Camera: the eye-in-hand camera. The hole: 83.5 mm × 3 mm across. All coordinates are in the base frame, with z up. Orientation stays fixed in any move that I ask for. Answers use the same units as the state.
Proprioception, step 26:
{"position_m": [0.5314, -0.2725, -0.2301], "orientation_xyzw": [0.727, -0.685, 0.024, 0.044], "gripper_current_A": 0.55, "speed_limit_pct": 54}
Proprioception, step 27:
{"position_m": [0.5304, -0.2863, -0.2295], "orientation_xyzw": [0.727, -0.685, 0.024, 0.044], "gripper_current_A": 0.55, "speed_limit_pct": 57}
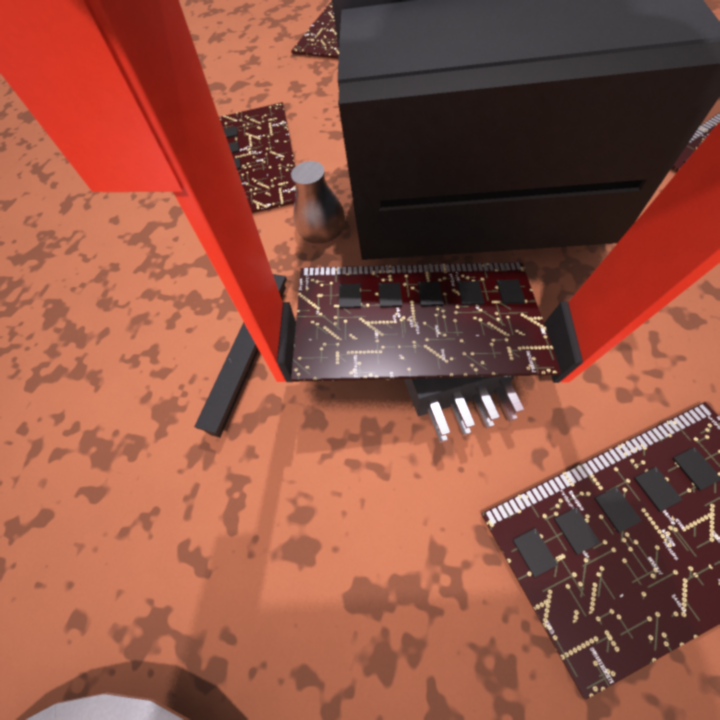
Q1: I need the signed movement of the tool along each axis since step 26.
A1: [-0.0010, -0.0138, 0.0006]
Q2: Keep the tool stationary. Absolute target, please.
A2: [0.5304, -0.2863, -0.2295]
